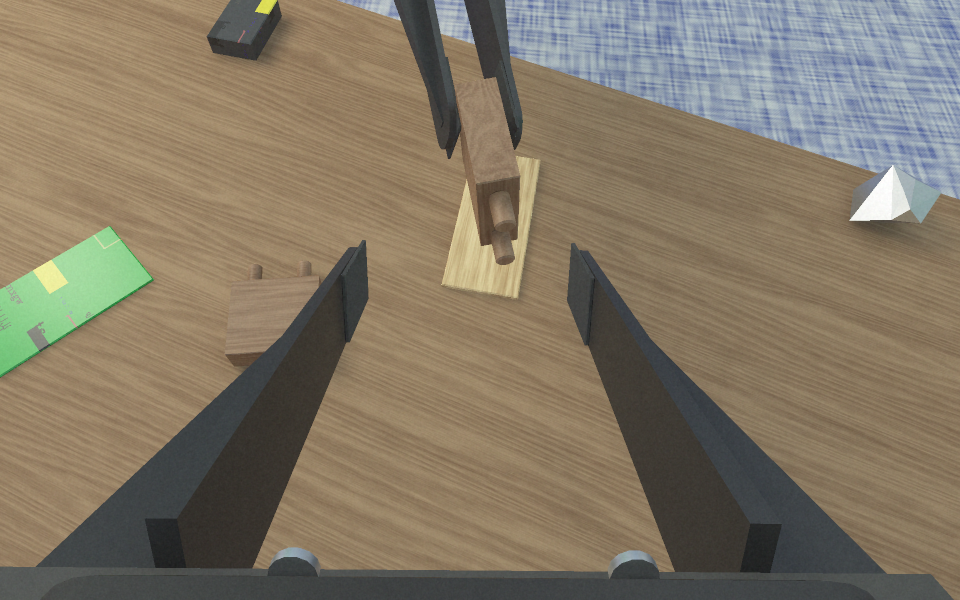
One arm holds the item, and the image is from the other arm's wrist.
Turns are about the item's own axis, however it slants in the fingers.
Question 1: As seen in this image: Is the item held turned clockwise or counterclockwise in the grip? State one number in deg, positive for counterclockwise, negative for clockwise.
18
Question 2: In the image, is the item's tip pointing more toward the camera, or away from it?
toward
